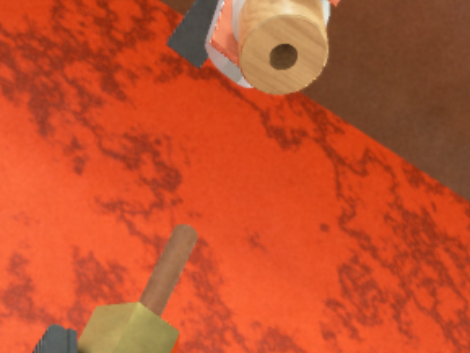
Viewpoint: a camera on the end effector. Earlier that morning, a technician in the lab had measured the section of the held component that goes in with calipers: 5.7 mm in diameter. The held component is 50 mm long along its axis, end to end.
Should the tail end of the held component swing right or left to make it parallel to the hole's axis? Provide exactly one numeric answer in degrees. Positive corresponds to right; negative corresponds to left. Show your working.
Tip at [186, 232]
30 mm back along its center line: [138, 331]
If it were straight, that would be at [182, 336]
The difference has a component of 43.9 px left
At about 4.96 px/mm, that's 43.9 / 4.96 = 8.9 mm
Its tail end leans asin(8.9 / 30) = 17° that way, so its tip points right
Answer: 17

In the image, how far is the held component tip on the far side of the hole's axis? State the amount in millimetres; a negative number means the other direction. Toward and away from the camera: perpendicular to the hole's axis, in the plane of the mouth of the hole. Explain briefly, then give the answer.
Tip at [186, 232], hole at [283, 57]
Gap along the axis ≈ 26.8 mm
Pushed straight in, it lands at [189, 156]
Its miss has a component of 91.6 px to the far side
Scale that way ≈ 3.83 px/mm
Offset = 91.6 / 3.83 = 23.9 mm
Answer: 23.9

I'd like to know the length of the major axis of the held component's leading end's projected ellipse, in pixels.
22

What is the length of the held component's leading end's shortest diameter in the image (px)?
16

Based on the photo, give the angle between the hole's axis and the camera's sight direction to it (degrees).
32

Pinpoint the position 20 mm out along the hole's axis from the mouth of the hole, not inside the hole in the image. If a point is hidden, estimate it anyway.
[287, 113]
